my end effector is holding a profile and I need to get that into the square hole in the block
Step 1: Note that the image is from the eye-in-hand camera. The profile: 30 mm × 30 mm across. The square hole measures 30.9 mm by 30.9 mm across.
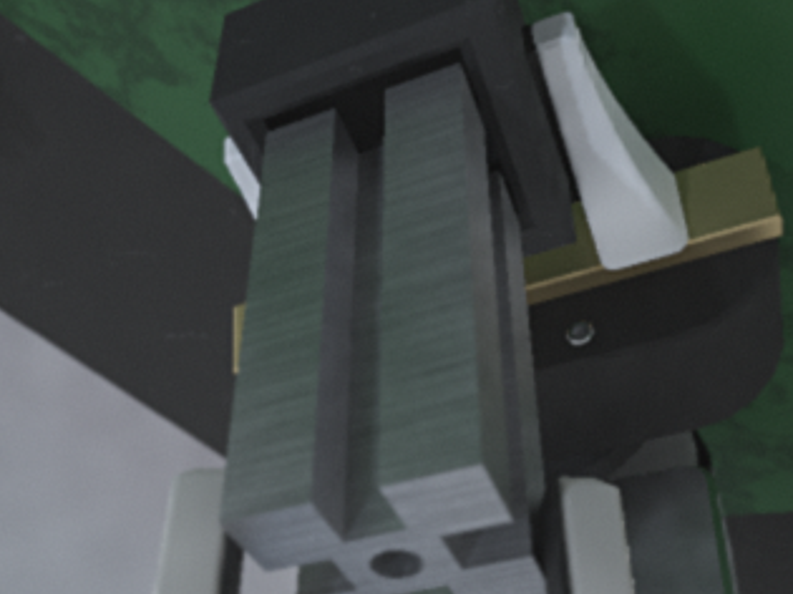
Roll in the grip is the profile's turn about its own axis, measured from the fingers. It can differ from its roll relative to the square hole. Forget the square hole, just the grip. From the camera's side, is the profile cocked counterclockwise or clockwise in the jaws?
counterclockwise
